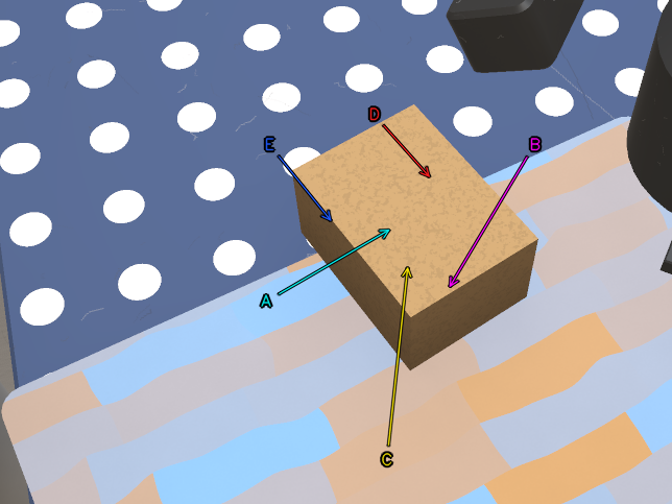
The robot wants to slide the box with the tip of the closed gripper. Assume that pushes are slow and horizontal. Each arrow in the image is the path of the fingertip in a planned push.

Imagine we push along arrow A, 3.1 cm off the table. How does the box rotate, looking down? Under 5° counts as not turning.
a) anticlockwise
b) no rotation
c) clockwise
b
